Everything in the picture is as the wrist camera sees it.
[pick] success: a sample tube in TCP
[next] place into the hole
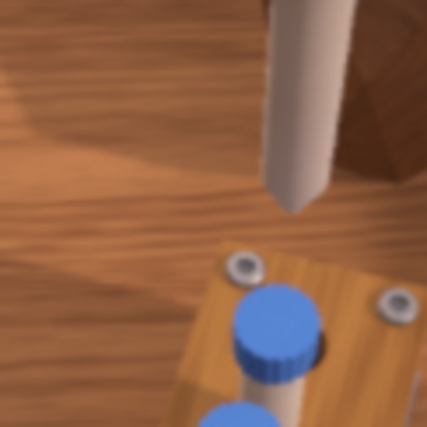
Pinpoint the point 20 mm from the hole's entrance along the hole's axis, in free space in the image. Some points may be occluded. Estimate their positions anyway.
[301, 282]
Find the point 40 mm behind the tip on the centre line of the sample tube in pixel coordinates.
[311, 8]
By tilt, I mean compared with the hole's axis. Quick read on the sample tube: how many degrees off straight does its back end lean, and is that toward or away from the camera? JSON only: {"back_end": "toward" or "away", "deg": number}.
{"back_end": "toward", "deg": 2.0}
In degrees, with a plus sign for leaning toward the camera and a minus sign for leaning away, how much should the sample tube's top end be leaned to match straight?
-2.0°
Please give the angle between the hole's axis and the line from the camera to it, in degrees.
28.0°
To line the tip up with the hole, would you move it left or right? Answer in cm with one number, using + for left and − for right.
-0.26
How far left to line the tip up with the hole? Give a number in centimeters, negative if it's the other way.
-0.26
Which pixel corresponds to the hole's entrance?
[294, 344]
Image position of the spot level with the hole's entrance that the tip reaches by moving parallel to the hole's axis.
[280, 330]
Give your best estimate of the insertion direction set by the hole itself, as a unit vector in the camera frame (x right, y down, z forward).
[0.00, 0.46, 0.89]
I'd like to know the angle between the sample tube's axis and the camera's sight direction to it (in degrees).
32.4°
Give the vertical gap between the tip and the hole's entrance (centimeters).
3.58 cm
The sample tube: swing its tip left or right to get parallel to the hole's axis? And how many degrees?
right, 0.4°
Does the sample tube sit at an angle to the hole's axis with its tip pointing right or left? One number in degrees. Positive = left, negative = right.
+0.4
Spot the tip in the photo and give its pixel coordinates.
[291, 207]
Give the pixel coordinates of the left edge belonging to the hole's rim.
[261, 341]
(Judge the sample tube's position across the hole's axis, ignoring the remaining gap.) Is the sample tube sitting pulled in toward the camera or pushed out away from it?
Pushed out away from the camera, 2.4 mm.
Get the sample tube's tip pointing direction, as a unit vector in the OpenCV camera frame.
[0.00, 0.43, 0.90]
